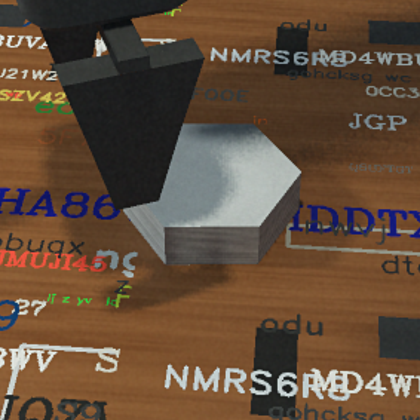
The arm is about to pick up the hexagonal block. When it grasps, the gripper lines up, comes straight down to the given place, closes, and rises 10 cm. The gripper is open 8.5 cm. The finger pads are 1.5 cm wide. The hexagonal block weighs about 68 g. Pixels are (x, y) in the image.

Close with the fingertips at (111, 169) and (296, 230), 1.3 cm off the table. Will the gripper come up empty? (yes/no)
no
